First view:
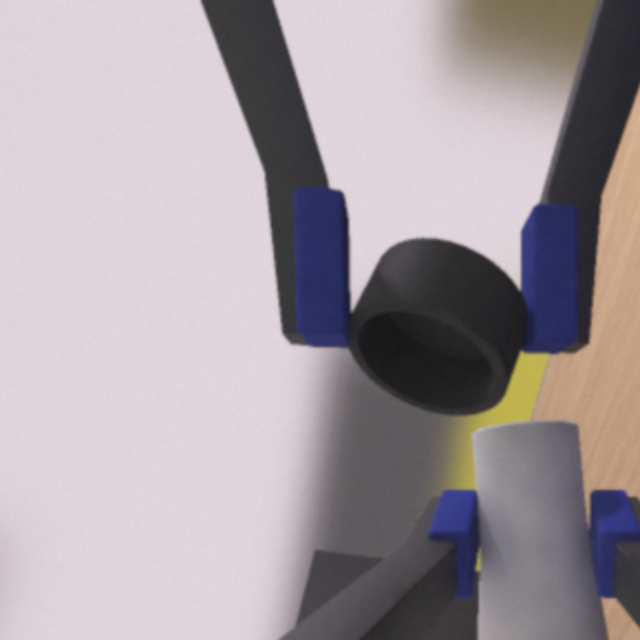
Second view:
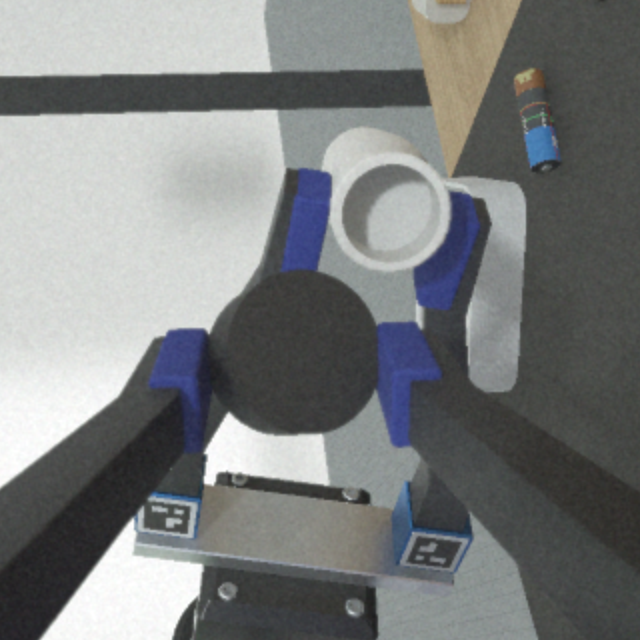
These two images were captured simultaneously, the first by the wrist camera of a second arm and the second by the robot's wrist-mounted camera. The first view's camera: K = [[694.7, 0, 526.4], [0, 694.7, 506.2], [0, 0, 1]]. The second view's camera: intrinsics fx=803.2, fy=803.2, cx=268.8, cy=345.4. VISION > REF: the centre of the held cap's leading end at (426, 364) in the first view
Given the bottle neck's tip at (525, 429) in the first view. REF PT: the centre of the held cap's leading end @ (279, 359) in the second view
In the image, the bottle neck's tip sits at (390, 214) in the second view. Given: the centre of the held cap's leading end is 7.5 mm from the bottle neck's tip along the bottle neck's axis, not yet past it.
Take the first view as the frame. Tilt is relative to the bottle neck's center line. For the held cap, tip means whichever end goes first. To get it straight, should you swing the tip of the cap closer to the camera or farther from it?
farther
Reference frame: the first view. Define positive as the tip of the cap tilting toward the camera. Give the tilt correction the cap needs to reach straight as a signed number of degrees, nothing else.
-26
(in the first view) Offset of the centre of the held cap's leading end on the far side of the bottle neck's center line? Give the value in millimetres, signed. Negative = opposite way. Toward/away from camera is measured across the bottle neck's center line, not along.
-26
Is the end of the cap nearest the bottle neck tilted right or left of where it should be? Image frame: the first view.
left
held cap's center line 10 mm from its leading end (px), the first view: (446, 317)
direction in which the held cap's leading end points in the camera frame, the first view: [-0.26, 0.85, -0.46]
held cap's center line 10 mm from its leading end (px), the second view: (300, 353)
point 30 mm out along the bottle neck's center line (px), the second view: (406, 239)
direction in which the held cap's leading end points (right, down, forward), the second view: [-0.33, 0.11, 0.94]
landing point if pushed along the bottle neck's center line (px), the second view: (281, 347)
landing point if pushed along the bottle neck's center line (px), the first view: (429, 411)
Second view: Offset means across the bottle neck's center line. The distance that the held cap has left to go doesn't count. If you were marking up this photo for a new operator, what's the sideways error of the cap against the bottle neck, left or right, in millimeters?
Left, 19 mm
